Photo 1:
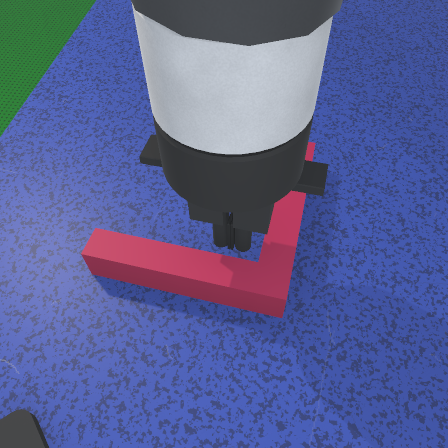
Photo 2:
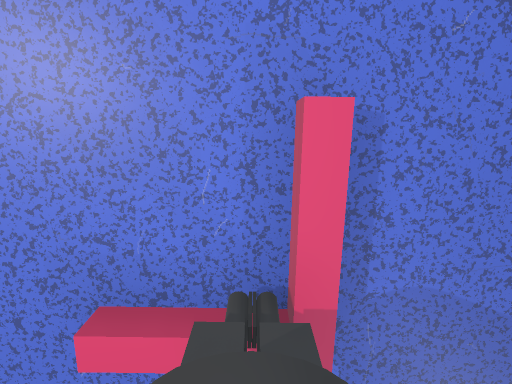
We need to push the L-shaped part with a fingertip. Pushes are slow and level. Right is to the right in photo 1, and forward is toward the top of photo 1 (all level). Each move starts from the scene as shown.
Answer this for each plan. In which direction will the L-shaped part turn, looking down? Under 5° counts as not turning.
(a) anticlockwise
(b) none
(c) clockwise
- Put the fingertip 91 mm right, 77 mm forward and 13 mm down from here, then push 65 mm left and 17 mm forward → a
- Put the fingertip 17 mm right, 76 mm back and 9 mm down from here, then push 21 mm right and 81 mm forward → a
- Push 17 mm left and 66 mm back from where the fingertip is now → b
